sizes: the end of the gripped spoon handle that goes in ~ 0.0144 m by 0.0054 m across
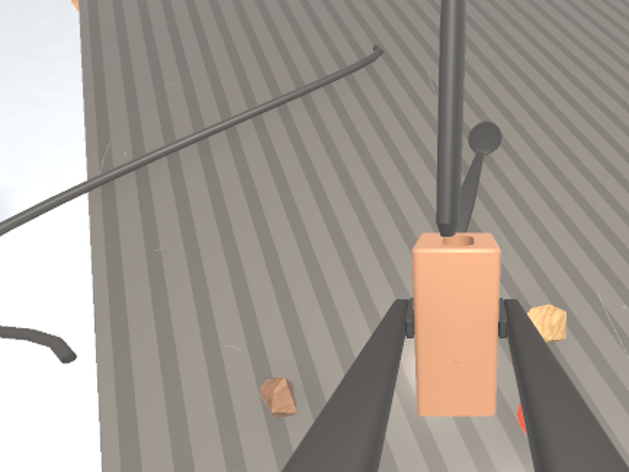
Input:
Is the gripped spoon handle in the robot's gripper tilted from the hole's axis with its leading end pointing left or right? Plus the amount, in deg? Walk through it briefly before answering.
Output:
Leading end at (448, 235)
50 mm back along its center line: (452, 54)
If it were straight, that would be at (447, 49)
The difference has a component of 5.5 px right
At about 3.68 px/mm, that's 5.5 / 3.68 = 1.5 mm
Its back end leans asin(1.5 / 50) = 2° that way, so its leading end points left
So: 2 deg left
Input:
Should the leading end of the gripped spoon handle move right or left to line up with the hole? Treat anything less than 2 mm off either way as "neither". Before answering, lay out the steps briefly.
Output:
Leading end at (448, 235), hole at (458, 240)
Gap along the axis ≈ 2.9 mm
Pushed straight in, it lands at (448, 244)
Its miss has a component of 10.1 px left
Scale that way ≈ 3.2 px/mm
Offset = 10.1 / 3.2 = 3.2 mm
So: Right
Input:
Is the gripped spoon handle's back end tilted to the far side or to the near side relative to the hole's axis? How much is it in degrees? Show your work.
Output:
If it were straight, the gripped spoon handle would be seen about 80° from end-on
It's seen about 85° from end-on
Its back end leans 85 - 80 = 5° to the far side, so its leading end points to the near side
So: 5 deg to the far side
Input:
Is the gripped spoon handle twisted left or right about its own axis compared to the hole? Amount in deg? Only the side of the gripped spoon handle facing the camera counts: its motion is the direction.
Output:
10 deg left
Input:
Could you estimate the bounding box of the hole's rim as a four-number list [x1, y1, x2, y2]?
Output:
[442, 235, 474, 246]
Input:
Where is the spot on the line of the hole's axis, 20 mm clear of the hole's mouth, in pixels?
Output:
(458, 176)
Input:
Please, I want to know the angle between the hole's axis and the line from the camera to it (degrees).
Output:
79
